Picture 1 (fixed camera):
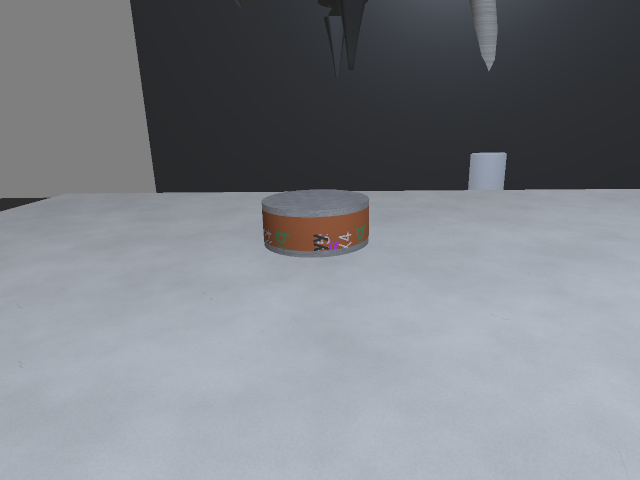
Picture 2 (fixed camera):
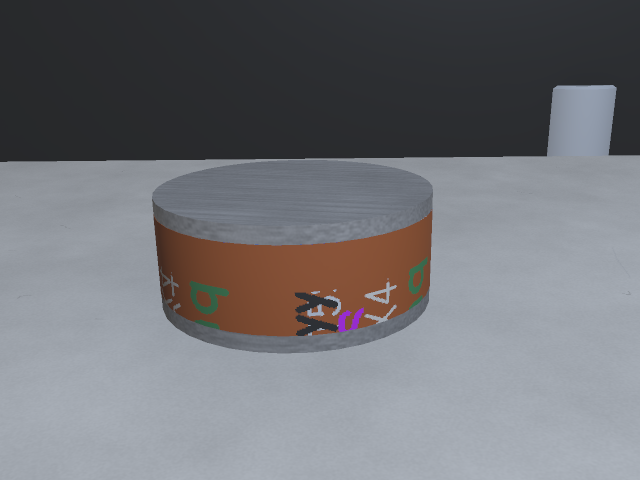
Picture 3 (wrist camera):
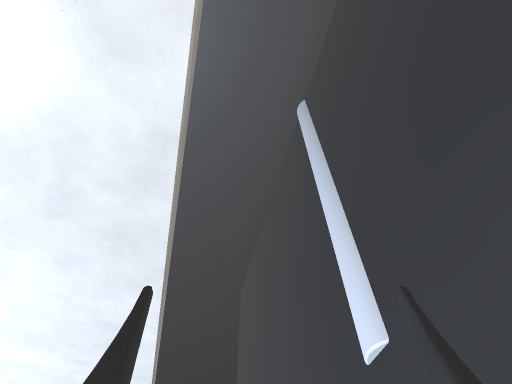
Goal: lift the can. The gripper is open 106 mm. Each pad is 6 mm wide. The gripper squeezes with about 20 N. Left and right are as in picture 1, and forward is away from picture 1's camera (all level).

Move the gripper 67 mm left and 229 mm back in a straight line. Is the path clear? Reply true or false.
true
